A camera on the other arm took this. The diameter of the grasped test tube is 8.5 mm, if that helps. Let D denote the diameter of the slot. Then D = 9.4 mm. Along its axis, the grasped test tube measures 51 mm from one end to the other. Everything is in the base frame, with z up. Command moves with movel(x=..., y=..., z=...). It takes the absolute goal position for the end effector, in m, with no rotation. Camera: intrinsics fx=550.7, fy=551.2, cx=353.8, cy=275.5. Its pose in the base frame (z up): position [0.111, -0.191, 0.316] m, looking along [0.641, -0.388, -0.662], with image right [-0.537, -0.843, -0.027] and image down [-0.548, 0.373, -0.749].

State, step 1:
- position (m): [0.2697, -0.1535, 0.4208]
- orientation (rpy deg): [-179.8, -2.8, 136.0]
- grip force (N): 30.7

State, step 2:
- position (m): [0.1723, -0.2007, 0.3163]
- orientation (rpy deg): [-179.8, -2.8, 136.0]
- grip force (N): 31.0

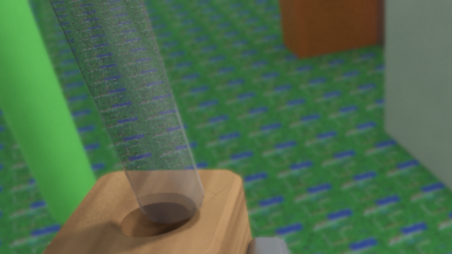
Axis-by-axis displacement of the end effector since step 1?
[-0.0974, -0.0472, -0.1045]

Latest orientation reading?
[-179.8, -2.8, 136.0]

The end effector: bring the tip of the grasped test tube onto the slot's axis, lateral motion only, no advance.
movel(x=0.1747, y=-0.1982, z=0.3163)
